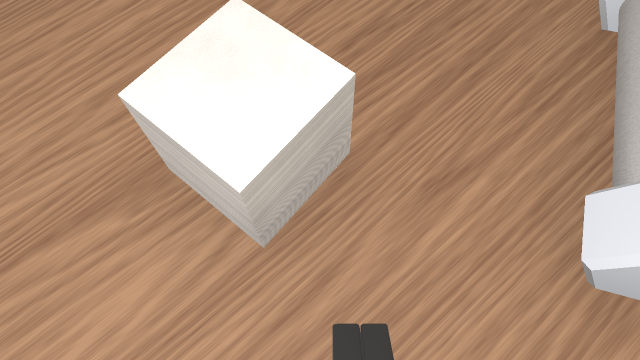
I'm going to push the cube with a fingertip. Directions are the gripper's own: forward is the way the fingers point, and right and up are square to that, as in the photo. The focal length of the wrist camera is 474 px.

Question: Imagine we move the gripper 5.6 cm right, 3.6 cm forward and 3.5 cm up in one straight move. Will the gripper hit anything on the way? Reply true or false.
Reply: false
